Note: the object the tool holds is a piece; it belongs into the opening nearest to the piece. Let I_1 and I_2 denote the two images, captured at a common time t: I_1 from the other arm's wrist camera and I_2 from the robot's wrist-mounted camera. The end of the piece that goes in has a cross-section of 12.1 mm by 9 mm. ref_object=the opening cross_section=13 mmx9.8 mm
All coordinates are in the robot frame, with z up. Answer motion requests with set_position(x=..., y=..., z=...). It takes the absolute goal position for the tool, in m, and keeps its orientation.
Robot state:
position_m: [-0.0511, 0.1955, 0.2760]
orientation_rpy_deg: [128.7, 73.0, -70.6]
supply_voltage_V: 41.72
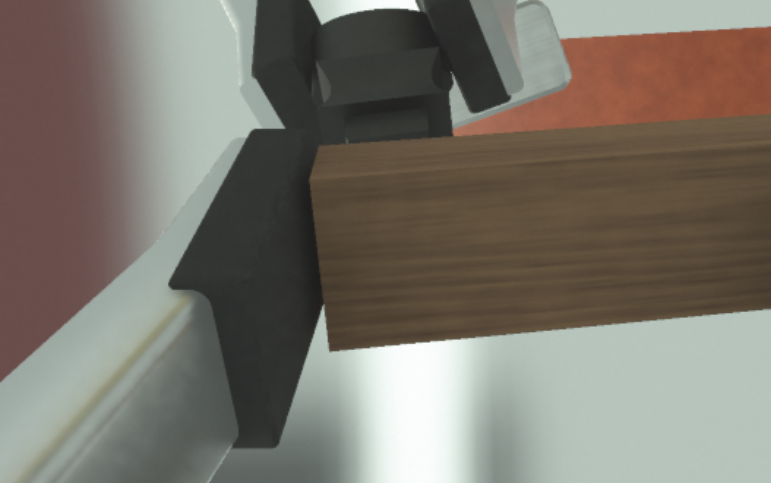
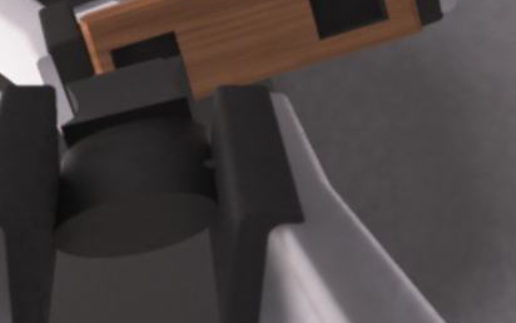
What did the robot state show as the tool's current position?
[-0.0511, 0.1955, 0.2760]
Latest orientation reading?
[128.7, 73.0, -70.6]
